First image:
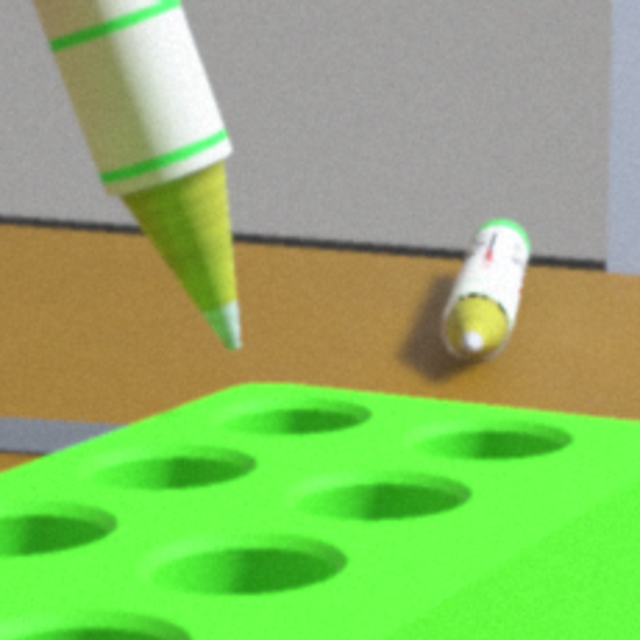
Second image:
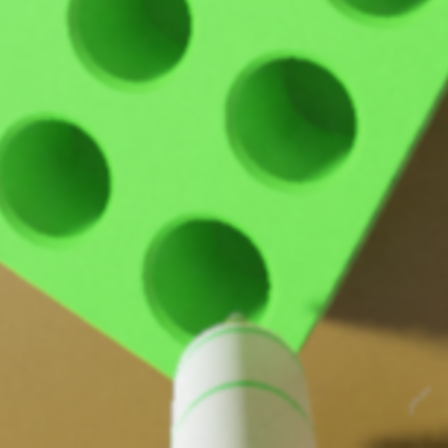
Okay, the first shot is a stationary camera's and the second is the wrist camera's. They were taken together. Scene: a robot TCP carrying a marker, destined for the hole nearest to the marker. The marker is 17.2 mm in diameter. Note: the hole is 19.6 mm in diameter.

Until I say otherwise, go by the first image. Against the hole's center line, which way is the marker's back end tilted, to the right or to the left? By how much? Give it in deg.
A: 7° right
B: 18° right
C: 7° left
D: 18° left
D

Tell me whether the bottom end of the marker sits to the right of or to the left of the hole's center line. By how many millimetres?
left, 7 mm

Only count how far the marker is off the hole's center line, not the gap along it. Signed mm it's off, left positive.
7 mm

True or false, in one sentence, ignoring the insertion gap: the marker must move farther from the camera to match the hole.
False, it must not move farther from the camera.

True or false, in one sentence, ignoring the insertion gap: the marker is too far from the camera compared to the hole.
True, it is too far from the camera.

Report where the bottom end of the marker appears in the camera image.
[234, 348]

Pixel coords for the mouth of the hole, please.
[290, 415]

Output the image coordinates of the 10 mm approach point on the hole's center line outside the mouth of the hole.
[288, 342]

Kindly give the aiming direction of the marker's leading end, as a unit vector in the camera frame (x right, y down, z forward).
[0.32, 0.88, 0.35]

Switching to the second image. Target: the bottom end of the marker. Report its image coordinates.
[237, 319]

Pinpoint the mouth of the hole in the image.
[208, 283]

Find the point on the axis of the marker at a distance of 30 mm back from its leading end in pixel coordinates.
[241, 405]

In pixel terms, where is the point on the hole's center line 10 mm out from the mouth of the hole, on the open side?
[187, 306]

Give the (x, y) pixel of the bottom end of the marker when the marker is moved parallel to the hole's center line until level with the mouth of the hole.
[254, 297]

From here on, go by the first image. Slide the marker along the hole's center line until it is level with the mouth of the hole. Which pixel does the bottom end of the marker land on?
[236, 413]

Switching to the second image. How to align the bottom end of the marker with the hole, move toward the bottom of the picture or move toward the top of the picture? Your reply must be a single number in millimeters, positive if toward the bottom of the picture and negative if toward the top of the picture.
-1
